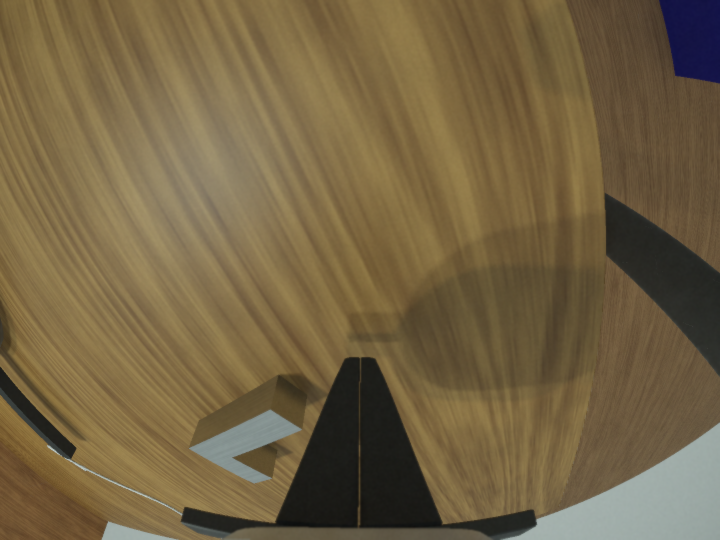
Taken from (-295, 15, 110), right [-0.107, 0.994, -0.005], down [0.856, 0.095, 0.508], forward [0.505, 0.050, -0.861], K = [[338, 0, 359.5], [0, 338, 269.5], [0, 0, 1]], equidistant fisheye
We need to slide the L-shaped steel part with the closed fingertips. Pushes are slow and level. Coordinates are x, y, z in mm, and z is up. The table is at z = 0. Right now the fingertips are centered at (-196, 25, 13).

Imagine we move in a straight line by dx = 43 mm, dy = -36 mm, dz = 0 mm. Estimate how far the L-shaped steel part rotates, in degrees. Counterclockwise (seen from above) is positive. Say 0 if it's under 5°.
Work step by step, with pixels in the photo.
The push goes from (360, 361) to (278, 411).
In the photo, it goes mostly left.
The center of mass is at (243, 435).
The push's line passes through the center of mass.
Pushing left, through the center of mass, slides it with almost no turn.
Answer: 0
